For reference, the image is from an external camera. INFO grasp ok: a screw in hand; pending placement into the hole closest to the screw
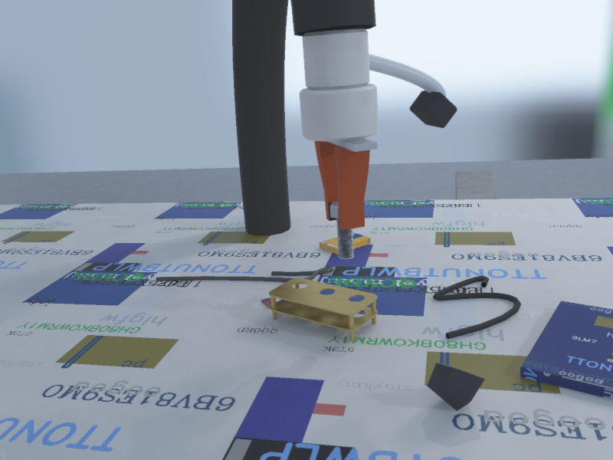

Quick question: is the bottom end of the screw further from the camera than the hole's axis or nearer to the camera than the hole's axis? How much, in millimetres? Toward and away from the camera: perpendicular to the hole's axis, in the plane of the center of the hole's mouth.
Can't tell exactly from this view: somewhere between 3.0 mm nearer and 7.0 mm further. I'd look again from closer, or from another side.

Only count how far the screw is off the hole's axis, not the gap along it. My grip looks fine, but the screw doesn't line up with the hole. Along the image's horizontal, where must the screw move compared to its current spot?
To the right of it.
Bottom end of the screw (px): x=346, y=256
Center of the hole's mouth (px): x=356, y=298
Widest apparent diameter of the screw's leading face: 15 px
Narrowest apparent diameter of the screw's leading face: 5 px
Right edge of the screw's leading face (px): x=353, y=256
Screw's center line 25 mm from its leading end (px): x=344, y=232
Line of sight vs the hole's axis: 65.7 deg
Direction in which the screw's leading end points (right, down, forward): [0.07, 0.95, 0.31]
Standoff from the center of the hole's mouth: 43.5 mm
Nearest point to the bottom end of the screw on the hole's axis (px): x=354, y=257
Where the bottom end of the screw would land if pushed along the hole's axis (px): x=348, y=296
